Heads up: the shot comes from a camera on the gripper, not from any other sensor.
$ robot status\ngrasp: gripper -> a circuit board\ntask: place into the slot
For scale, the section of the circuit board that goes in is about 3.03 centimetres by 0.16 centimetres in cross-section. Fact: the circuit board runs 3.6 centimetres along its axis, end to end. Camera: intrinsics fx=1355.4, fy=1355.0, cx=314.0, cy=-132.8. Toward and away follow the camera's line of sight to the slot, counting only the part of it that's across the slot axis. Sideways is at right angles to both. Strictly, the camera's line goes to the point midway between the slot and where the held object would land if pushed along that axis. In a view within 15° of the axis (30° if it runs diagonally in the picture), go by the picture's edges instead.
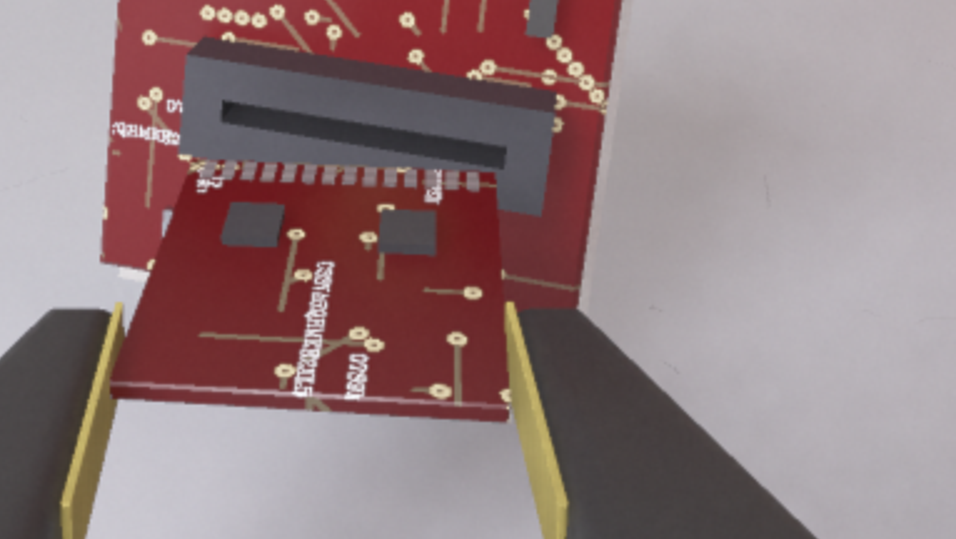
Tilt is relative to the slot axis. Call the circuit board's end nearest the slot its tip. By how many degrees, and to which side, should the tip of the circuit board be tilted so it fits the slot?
7° to the right
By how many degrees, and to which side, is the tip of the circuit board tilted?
7° to the left
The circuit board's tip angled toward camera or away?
toward
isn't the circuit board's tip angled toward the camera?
yes
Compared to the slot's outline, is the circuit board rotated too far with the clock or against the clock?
against
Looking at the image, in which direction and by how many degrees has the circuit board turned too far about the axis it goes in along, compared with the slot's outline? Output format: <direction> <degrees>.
counterclockwise 5
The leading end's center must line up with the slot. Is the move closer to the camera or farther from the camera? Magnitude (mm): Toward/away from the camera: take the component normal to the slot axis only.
0 mm
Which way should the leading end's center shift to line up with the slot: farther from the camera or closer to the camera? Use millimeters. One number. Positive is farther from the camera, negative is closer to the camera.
0
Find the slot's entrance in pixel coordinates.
(360, 134)
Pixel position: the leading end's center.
(342, 171)
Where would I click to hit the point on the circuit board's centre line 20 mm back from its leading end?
(325, 284)
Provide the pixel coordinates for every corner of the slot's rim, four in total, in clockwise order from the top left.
(222, 100), (507, 146), (504, 169), (220, 122)
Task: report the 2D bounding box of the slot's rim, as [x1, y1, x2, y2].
[220, 100, 507, 169]
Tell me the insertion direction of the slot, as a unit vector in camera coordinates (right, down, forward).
[0.19, -0.17, 0.97]
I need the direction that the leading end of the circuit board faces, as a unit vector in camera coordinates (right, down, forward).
[0.10, -0.27, 0.96]
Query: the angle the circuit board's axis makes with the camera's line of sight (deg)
29
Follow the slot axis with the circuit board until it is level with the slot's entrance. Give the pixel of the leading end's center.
(361, 130)
